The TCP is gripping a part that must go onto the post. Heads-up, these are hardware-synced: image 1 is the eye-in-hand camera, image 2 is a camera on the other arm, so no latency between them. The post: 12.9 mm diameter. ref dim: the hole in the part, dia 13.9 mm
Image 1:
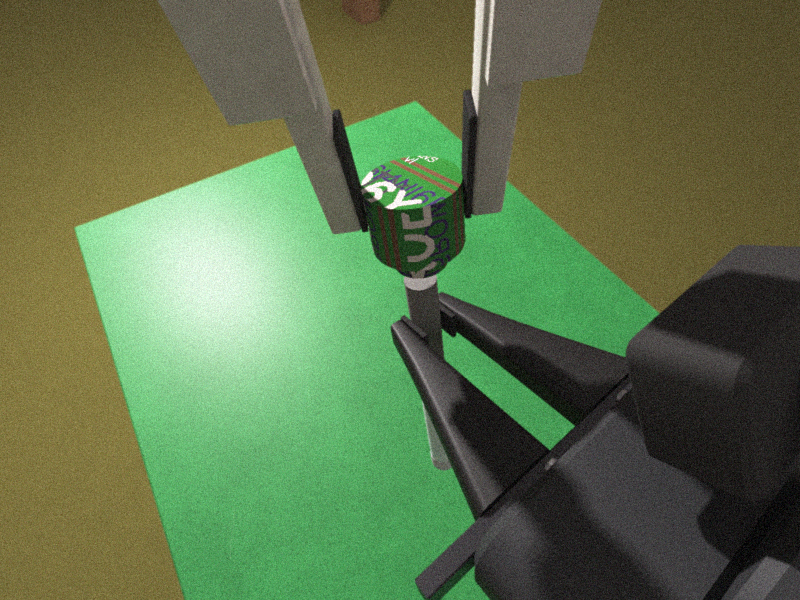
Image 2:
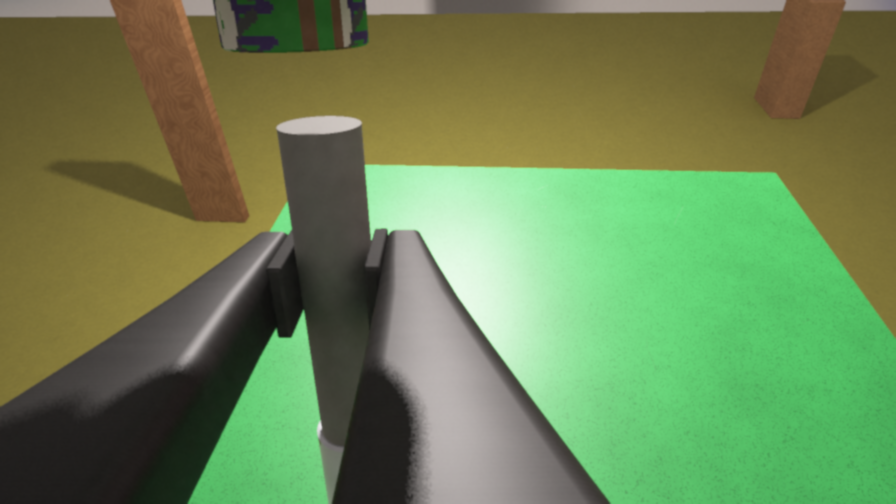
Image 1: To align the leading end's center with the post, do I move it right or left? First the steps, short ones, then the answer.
Leading end at [421, 260], post at [420, 278]
Gap along the axis ≈ 11.7 mm
Pushed straight on, it lands at [423, 284]
Its miss has a component of 3.0 px right
Scale that way ≈ 2.6 px/mm
Offset = 3.0 / 2.6 = 1.2 mm
=> left

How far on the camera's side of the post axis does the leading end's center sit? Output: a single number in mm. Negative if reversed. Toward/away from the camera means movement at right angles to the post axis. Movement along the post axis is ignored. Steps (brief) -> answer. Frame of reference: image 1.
Image 1: leading end at [421, 260], post at [420, 278]
Image 2: leading end at [297, 45], post at [319, 124]
Let g be the gap along the axis, d the offset away from image 1's camera, and s the offset to the right in image 1
s ≈ 1.1 mm
In image 1 it looks 6.5 mm out along the axis: 0.74 g + 0.67 d = 6.5
In image 2 it looks -1.8 mm across the axis (right is positive): 0.74 d + 0.67 s = -1.8
Solving: g = 11.9 mm, d = -3.4 mm
=> 3.4
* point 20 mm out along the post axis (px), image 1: [414, 237]
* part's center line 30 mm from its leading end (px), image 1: [412, 188]
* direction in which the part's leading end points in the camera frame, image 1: [0.13, 0.71, 0.70]
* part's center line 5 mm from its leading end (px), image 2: [292, 6]
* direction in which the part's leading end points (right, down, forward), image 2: [0.01, 0.90, 0.43]
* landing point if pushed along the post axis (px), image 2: [307, 129]

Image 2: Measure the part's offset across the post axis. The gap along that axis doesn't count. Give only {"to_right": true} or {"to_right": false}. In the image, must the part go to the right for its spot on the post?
{"to_right": true}

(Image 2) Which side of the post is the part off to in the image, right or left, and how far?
Left, 1.8 mm

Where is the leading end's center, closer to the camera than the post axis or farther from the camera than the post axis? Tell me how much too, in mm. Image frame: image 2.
closer, 3.1 mm

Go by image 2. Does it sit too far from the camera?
No.
